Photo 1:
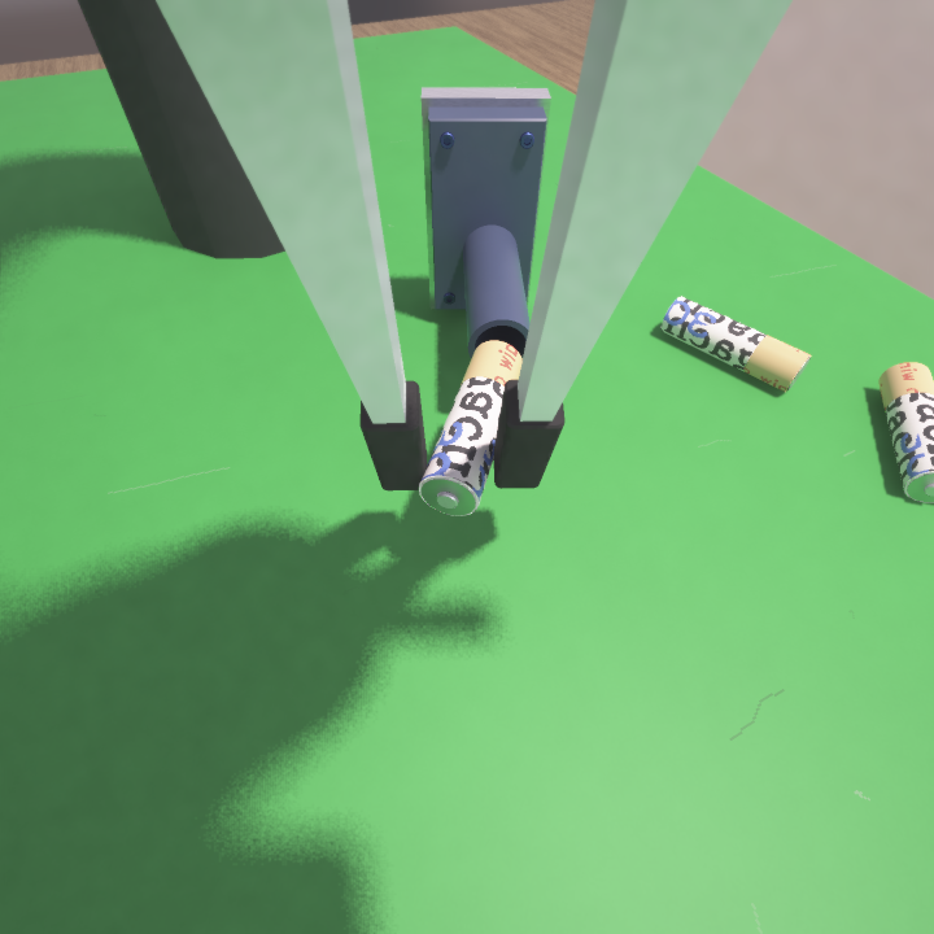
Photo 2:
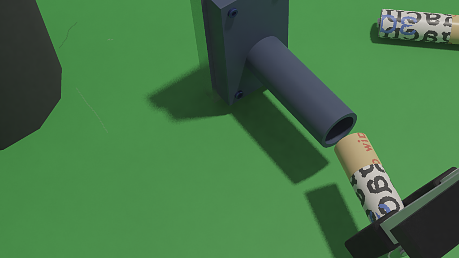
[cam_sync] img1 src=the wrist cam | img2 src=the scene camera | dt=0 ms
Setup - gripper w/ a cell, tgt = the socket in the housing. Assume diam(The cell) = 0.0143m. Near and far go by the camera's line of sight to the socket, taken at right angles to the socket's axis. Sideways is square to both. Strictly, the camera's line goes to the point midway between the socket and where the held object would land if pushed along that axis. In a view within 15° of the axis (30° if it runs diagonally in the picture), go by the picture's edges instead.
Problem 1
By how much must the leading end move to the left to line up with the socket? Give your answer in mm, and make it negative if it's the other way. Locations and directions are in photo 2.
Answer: -1
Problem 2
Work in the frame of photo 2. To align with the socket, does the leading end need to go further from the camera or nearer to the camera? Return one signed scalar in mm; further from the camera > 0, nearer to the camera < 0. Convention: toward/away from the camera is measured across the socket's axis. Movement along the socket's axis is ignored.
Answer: 2
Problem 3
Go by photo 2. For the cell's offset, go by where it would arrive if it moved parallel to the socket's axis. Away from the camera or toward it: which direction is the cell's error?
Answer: Toward the camera.
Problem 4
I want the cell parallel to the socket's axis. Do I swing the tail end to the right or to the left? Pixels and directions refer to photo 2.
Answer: Right
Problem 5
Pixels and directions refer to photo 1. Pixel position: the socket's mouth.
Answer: (500, 347)
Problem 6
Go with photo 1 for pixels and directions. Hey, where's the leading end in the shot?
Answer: (498, 360)
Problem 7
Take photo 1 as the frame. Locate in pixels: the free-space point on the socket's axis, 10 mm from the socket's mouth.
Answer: (503, 369)
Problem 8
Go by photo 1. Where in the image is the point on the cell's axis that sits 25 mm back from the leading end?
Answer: (475, 421)
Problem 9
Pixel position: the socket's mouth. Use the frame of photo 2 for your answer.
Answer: (339, 130)
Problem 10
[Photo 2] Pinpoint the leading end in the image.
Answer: (349, 143)
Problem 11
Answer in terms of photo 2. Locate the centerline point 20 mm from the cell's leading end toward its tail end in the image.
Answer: (370, 183)
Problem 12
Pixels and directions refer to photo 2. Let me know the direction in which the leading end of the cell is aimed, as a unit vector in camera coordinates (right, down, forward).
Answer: [-0.31, -0.77, 0.55]
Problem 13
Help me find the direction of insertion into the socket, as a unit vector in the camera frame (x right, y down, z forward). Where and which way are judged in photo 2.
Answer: [-0.58, -0.66, 0.48]
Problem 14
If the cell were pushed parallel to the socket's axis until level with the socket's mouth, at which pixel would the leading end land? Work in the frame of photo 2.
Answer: (337, 130)
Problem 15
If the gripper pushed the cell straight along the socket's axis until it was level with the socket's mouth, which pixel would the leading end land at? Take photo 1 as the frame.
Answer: (496, 343)
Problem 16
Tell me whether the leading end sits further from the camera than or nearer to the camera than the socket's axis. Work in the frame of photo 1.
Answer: Nearer
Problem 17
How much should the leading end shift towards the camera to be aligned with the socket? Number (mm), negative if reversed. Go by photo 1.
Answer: -2
